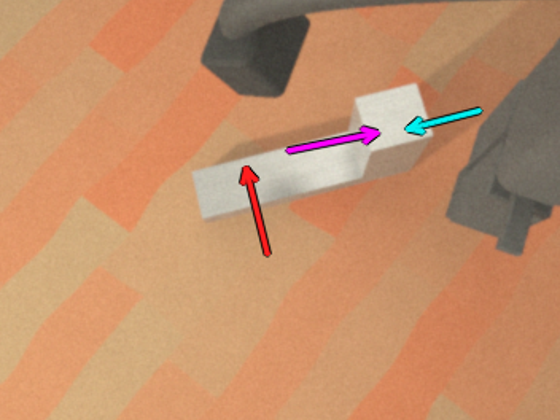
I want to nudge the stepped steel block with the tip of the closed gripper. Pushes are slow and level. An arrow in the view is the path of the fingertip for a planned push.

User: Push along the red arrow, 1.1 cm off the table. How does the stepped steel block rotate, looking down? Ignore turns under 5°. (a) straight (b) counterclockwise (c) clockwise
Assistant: c

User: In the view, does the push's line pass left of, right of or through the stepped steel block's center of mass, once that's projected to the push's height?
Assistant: Left of it

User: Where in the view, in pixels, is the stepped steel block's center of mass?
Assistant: [339, 154]

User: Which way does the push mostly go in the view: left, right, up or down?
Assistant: up
